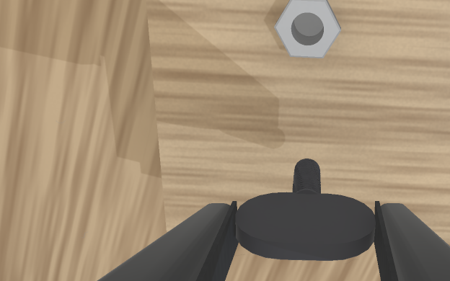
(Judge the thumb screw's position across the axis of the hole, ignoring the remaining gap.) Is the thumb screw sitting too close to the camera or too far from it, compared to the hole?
Too far
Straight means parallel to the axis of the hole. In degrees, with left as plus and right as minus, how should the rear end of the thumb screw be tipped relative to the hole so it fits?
+2°
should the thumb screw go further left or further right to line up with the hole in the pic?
further left
